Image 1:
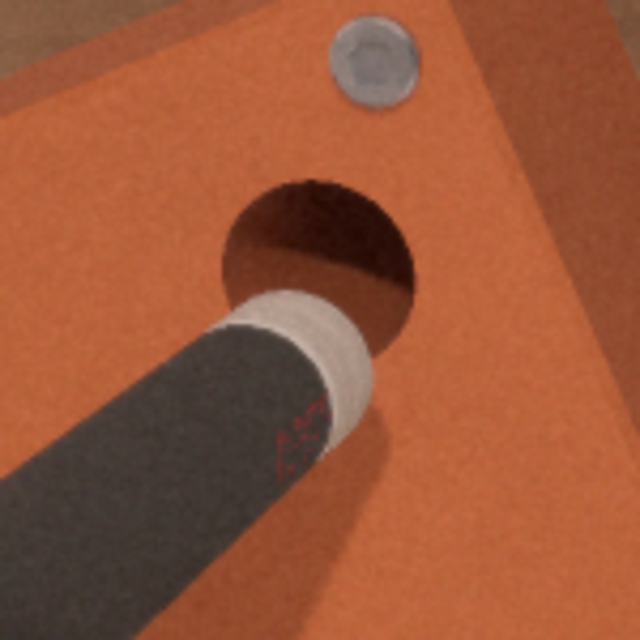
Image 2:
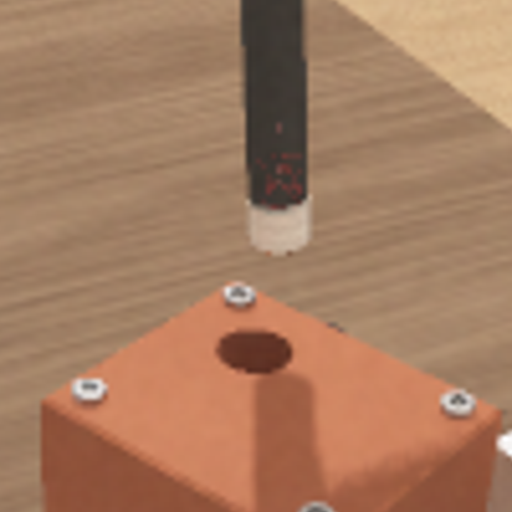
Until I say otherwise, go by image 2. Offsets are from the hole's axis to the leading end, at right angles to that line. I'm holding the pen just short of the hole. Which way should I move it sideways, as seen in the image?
Left.

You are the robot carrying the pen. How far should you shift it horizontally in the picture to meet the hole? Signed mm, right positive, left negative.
-2.7 mm

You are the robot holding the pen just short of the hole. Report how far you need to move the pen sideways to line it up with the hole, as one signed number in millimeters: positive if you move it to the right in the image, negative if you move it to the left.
-2.7 mm

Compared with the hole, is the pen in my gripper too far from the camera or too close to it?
It's too far from the camera.

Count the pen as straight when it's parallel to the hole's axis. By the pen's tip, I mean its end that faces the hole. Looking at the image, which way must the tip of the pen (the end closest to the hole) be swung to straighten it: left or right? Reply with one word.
left
